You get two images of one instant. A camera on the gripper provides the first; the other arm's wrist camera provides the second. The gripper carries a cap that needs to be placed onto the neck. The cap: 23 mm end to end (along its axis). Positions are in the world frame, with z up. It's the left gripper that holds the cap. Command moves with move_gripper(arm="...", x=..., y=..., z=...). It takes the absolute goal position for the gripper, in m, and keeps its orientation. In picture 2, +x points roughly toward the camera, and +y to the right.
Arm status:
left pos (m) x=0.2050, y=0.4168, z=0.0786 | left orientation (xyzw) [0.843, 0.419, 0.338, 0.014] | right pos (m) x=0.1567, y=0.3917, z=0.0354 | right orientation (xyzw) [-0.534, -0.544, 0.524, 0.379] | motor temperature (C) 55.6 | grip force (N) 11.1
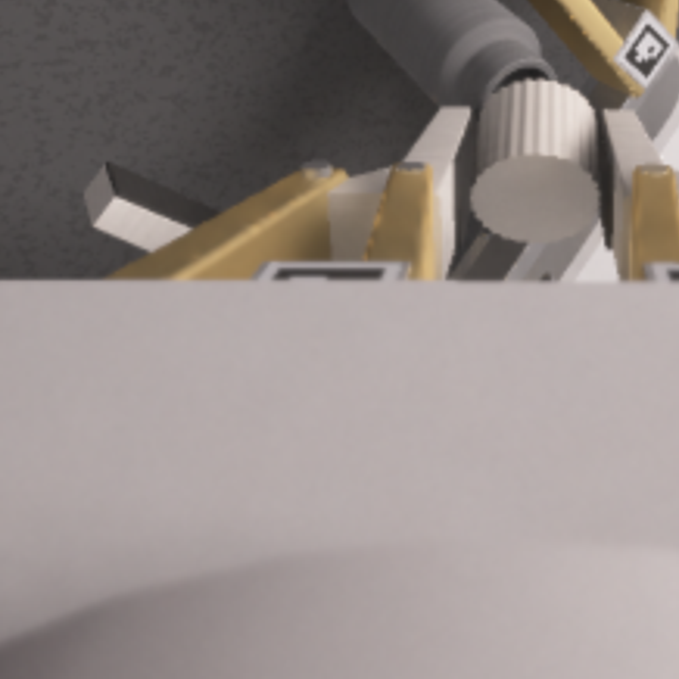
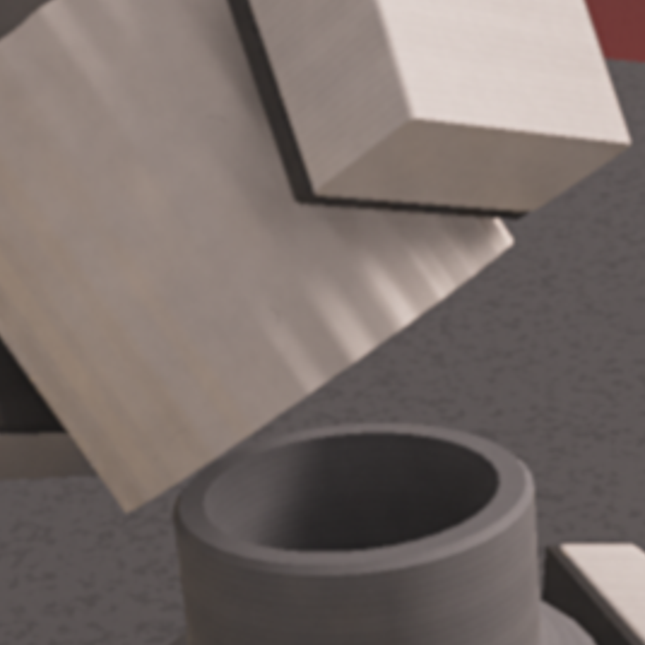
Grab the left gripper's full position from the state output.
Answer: x=0.2050, y=0.4168, z=0.0786
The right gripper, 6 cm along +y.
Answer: move_gripper(arm="right", x=0.1567, y=0.4517, z=0.0354)
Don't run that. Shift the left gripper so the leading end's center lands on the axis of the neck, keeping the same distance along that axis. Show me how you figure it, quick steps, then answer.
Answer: Now at x=0.2050, y=0.4168, z=0.0786
Move by x=-0.0019, y=0.0013, z=0.0000
x: 0.2050 - 0.0019 = 0.2031
y: 0.4168 + 0.0013 = 0.4181
z: 0.0786 + 0.0000 = 0.0786
So: move_gripper(arm="left", x=0.2031, y=0.4181, z=0.0786)
